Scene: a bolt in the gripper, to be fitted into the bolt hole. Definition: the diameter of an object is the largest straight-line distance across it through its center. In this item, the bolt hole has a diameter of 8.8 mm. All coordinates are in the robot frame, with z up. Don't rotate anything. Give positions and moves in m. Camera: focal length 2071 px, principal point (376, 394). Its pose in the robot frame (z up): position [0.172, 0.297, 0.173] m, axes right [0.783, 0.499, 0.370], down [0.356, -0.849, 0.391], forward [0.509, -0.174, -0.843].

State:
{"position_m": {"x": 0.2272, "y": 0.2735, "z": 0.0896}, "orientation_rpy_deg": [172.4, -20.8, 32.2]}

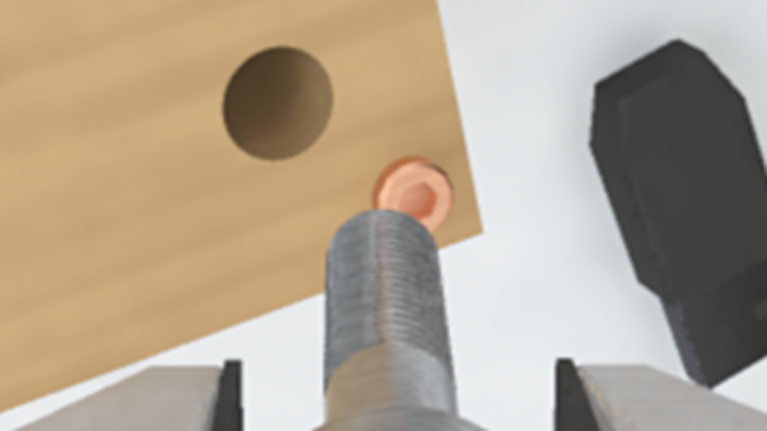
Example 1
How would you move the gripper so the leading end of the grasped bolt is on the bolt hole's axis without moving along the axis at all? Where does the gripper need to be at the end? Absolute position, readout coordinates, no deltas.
{"x": 0.2236, "y": 0.2780, "z": 0.0896}
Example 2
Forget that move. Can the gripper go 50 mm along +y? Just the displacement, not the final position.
{"x": 0.0000, "y": 0.0500, "z": 0.0000}
